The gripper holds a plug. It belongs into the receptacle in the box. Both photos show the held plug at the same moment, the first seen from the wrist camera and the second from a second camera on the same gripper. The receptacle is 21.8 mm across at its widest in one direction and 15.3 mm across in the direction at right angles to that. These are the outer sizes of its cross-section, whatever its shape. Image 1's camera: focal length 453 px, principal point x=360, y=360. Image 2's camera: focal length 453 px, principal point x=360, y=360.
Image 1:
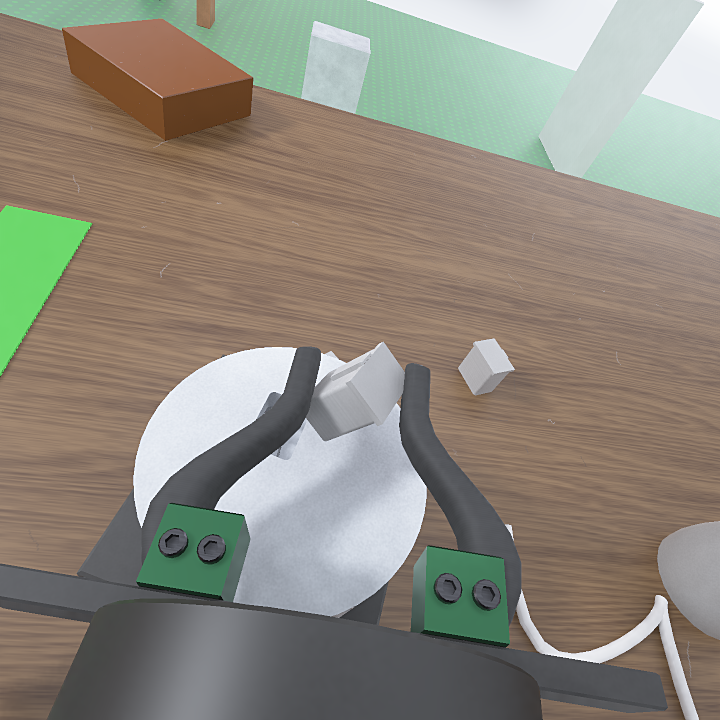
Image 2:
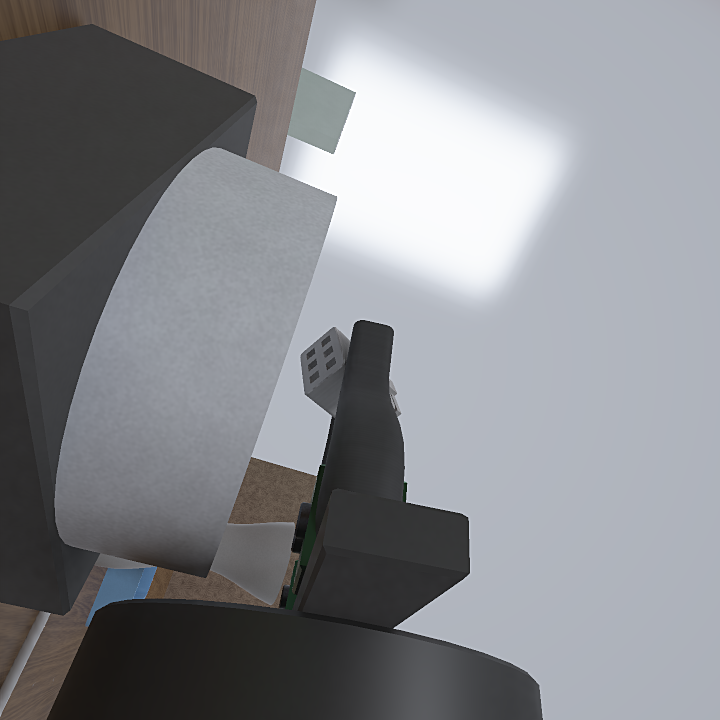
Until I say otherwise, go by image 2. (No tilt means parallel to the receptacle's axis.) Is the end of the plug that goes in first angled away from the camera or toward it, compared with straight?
toward

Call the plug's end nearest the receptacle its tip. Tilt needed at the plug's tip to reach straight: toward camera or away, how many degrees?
Away, 23°
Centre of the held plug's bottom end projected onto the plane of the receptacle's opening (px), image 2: x=283, y=345
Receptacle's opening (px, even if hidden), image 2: x=290, y=328

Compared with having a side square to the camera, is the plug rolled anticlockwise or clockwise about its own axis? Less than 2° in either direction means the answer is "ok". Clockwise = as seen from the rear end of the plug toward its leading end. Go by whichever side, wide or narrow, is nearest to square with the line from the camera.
Anticlockwise

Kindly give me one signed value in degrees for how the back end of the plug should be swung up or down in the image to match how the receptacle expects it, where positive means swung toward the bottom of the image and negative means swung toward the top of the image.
-20°

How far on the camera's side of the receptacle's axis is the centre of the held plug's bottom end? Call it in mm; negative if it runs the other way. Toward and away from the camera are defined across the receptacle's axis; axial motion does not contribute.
-12.9
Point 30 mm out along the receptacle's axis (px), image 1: x=293, y=371
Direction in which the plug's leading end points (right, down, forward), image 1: [-0.70, 0.36, 0.62]

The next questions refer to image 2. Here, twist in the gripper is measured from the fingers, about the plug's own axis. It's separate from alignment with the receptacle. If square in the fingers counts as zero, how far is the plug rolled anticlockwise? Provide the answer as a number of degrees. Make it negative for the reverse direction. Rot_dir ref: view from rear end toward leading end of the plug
-26
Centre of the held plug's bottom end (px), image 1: x=327, y=405
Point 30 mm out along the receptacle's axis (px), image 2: x=401, y=367
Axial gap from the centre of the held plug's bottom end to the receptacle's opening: 10.6 mm

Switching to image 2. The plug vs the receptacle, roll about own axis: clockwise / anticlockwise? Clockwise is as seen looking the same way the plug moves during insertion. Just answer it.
Clockwise
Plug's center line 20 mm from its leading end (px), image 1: x=372, y=385
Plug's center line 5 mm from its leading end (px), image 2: x=332, y=368
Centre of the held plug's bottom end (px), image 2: x=320, y=358
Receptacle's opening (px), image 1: x=279, y=424
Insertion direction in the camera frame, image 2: [-0.93, -0.32, -0.18]

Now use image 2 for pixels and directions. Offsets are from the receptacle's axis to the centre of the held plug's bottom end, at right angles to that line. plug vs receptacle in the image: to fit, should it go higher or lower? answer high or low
high
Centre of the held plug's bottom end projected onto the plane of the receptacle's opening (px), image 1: x=320, y=421
